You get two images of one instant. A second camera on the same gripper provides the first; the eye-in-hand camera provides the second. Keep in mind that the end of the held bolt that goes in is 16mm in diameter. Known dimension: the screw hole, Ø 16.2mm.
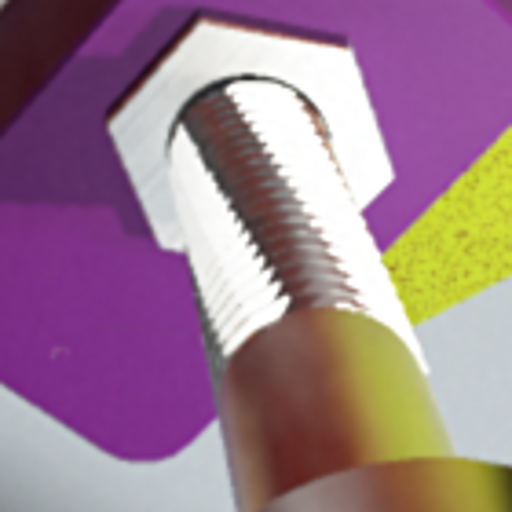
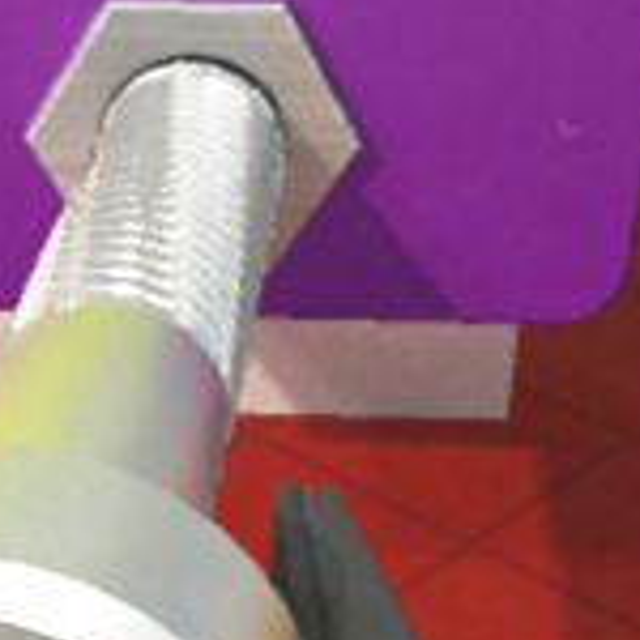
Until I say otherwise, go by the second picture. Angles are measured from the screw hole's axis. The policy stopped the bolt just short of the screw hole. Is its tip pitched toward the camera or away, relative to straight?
Its tip is pitched away from the camera.
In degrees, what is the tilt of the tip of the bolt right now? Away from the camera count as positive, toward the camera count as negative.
+3°
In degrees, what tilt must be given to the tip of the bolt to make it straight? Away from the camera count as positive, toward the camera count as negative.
-3°
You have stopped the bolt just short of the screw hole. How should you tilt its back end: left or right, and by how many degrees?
Right, 6°
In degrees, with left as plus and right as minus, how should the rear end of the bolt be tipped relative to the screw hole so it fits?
-6°
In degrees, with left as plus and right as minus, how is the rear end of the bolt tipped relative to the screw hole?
+6°
